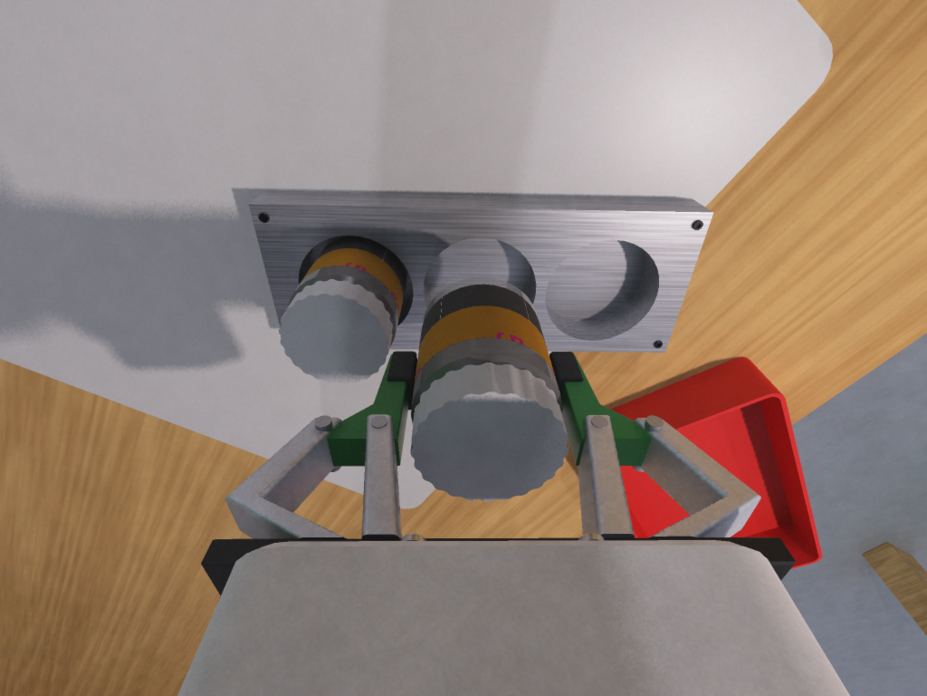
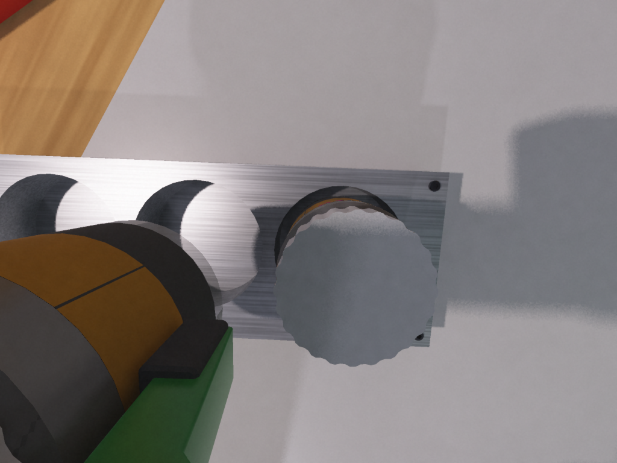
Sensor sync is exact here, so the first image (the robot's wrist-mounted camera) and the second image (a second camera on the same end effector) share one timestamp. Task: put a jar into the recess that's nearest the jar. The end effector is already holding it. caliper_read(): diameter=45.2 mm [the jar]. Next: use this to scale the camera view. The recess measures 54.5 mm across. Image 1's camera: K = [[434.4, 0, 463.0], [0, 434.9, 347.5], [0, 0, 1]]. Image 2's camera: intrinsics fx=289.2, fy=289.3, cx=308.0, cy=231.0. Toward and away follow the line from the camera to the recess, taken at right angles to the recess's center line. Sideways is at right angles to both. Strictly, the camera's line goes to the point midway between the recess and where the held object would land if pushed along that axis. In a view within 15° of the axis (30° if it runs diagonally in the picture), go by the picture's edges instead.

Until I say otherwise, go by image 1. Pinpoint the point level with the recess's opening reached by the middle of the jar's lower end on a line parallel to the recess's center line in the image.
(476, 280)

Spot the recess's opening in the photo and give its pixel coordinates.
(479, 292)

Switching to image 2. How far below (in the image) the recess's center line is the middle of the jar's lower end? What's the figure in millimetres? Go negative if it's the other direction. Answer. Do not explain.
6.2

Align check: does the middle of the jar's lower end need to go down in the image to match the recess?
no

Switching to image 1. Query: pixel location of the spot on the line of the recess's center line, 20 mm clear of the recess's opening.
(481, 312)

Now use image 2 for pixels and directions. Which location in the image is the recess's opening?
(197, 246)

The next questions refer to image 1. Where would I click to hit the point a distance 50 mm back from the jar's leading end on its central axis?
(486, 415)

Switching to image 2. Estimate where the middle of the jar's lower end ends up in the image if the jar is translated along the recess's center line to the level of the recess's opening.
(201, 261)

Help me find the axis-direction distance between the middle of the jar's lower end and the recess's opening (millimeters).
42.3 mm

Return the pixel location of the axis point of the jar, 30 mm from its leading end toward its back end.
(41, 370)

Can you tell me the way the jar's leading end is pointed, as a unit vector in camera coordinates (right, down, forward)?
[0.02, -0.16, 0.99]

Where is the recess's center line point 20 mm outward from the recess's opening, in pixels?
(174, 258)

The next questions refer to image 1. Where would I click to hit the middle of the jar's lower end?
(480, 327)

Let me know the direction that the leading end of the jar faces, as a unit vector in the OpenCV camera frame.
[-0.01, -0.57, 0.82]

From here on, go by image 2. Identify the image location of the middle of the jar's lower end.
(143, 301)
